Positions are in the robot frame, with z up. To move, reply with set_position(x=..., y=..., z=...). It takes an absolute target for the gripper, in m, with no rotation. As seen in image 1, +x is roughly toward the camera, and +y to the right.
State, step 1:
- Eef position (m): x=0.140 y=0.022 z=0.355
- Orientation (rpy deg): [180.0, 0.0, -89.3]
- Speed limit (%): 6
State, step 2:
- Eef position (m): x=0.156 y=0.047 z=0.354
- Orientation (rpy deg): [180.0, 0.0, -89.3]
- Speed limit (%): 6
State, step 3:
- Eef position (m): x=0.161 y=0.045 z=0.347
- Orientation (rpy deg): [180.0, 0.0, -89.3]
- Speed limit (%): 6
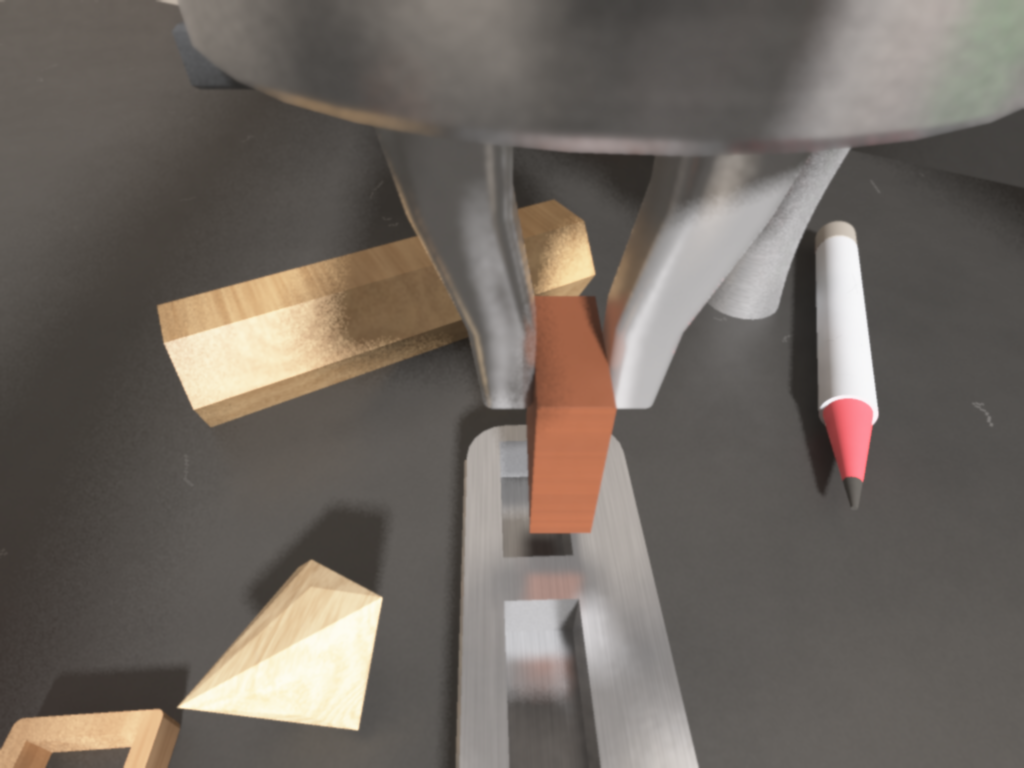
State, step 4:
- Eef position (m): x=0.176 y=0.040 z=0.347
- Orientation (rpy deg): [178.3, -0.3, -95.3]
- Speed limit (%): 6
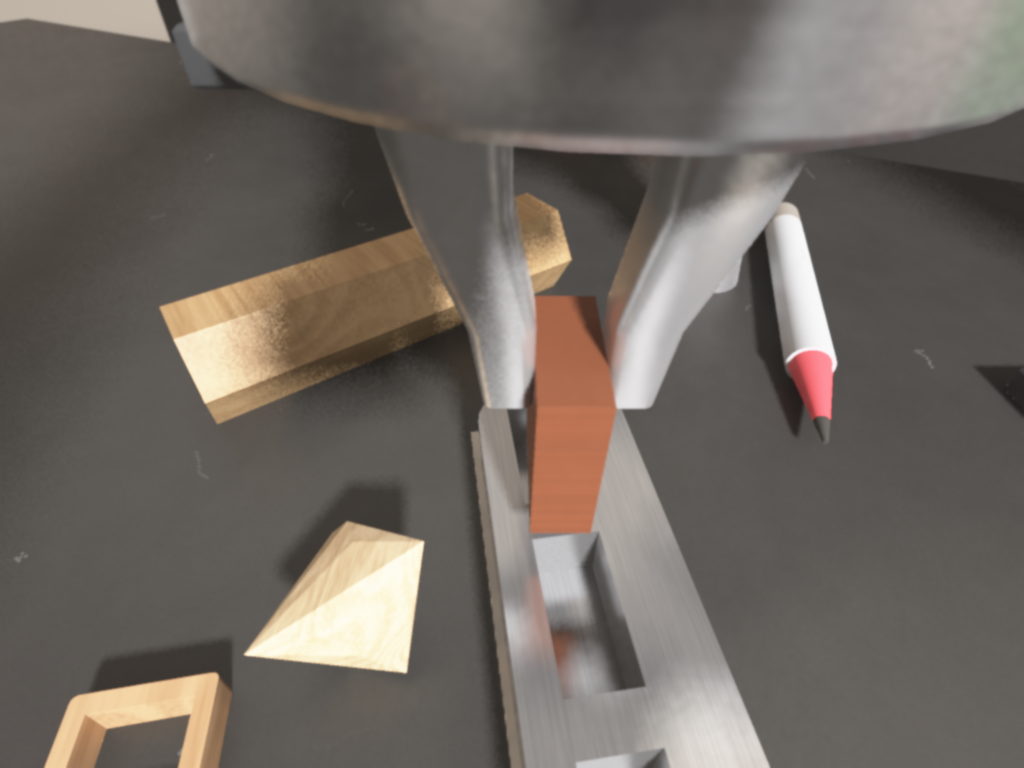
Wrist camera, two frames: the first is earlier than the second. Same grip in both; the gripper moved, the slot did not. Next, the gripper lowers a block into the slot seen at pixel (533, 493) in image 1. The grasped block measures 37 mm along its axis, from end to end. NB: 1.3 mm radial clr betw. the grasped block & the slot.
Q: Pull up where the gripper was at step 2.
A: x=0.156 y=0.047 z=0.354
